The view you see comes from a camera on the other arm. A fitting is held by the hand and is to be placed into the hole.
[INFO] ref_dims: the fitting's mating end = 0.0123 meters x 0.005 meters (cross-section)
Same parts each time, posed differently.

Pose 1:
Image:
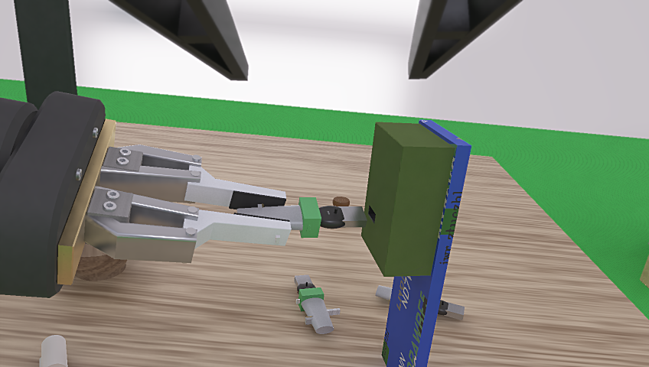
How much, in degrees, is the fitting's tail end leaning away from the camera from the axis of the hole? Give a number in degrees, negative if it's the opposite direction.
-1

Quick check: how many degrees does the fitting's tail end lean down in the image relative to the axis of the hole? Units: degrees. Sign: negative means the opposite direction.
1
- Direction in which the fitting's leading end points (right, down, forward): [0.97, 0.00, 0.23]

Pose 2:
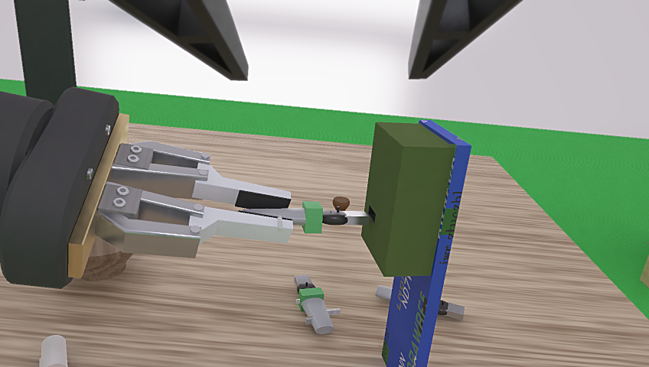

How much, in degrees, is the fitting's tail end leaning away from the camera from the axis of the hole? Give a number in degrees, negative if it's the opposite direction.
3

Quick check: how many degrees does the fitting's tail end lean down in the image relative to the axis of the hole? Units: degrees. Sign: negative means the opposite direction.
-1
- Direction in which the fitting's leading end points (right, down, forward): [0.99, 0.03, 0.16]

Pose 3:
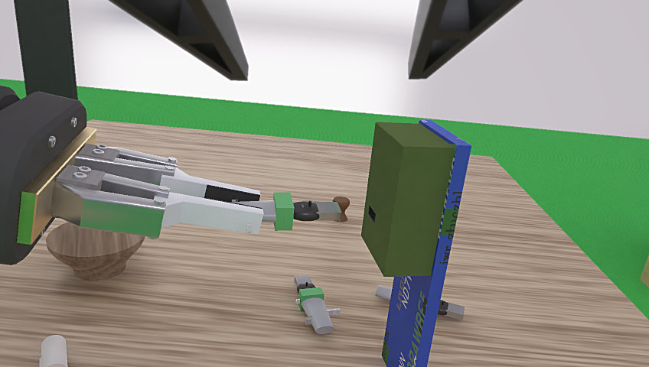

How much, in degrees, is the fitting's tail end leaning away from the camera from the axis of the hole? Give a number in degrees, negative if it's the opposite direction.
0

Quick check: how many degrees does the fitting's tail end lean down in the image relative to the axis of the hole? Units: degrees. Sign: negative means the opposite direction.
0
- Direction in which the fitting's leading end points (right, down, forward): [0.98, 0.01, 0.21]

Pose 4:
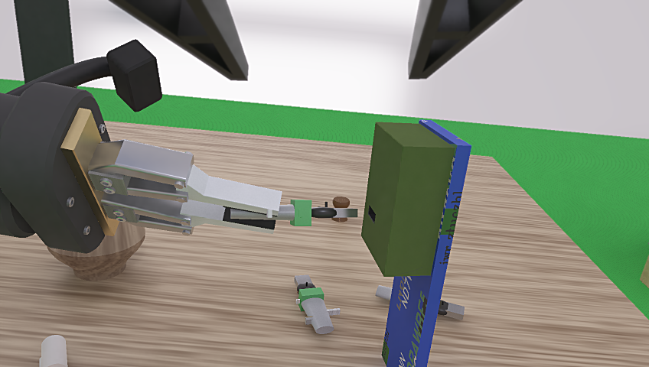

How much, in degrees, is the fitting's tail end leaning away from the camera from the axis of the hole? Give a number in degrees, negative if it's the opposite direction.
0

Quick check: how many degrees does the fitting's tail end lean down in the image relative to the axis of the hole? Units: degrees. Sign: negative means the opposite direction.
0
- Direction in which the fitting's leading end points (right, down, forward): [0.98, 0.01, 0.20]

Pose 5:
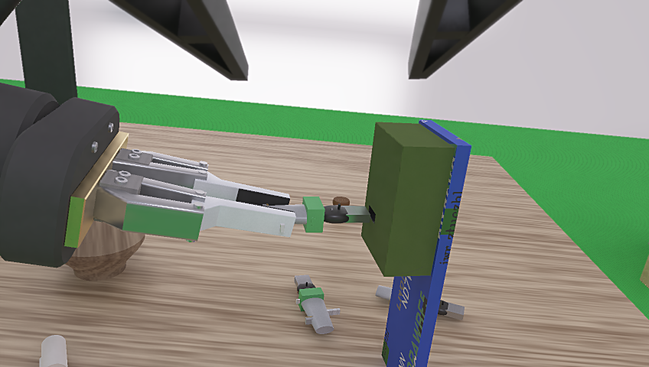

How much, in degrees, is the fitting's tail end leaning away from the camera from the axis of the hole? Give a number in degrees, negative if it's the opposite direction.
0

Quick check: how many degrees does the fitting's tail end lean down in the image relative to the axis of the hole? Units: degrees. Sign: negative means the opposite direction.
0
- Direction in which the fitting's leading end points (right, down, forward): [0.98, 0.01, 0.21]

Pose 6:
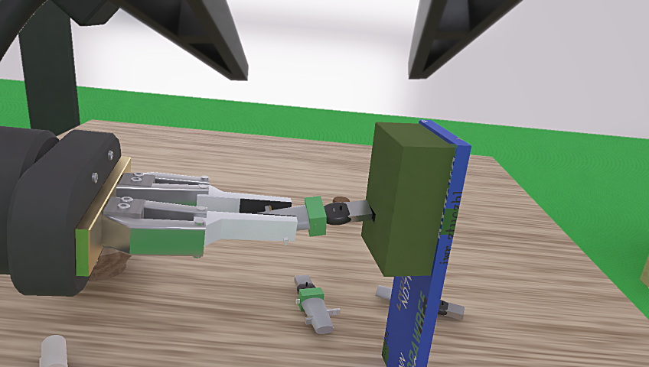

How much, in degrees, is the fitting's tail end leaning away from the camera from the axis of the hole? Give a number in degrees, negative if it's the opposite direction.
3

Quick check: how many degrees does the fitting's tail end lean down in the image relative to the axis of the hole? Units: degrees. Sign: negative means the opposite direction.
6
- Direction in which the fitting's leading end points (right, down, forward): [0.98, -0.10, 0.16]

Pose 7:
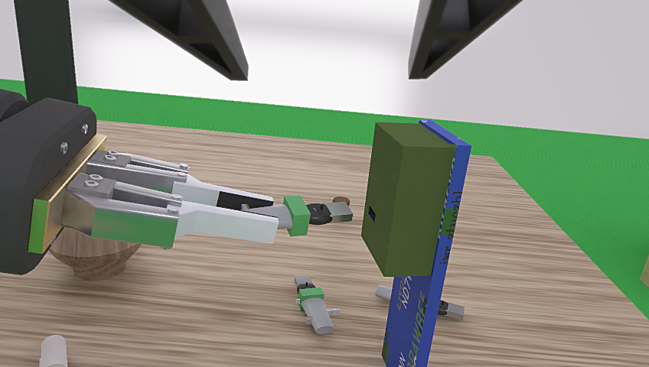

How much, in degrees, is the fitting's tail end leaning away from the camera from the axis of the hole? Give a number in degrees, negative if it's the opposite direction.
-10

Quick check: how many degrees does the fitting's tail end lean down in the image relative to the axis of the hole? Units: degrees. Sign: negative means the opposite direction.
4
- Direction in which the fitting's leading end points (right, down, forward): [0.92, -0.05, 0.38]

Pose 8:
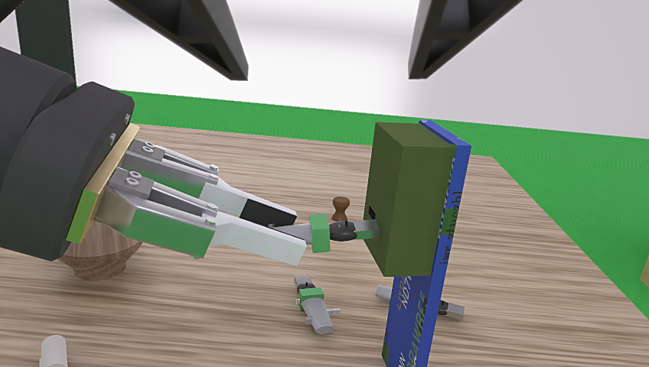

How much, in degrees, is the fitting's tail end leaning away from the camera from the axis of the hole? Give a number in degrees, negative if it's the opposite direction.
8

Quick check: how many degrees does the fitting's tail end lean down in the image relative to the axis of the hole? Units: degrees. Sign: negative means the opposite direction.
4
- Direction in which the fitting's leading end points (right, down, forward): [0.99, -0.07, 0.08]
